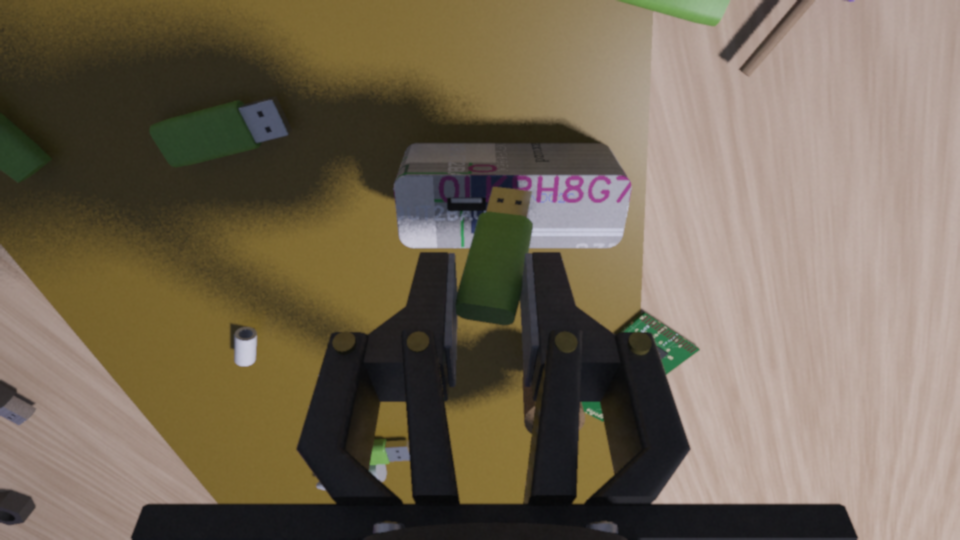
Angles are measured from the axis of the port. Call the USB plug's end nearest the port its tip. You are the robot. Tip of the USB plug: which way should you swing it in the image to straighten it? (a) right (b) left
b

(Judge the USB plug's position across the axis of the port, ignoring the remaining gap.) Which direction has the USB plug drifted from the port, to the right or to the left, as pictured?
It has drifted to the right.

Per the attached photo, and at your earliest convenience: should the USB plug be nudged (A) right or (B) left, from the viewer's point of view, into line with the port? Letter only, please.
B

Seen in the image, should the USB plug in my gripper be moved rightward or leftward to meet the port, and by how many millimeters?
Leftward, 14.2 mm

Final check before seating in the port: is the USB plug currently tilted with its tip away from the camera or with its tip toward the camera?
It is tilted with its tip 17° toward the camera.

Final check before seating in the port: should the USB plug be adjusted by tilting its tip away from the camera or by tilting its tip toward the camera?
It should be adjusted by tilting its tip 17° away from the camera.

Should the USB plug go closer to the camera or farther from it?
Farther
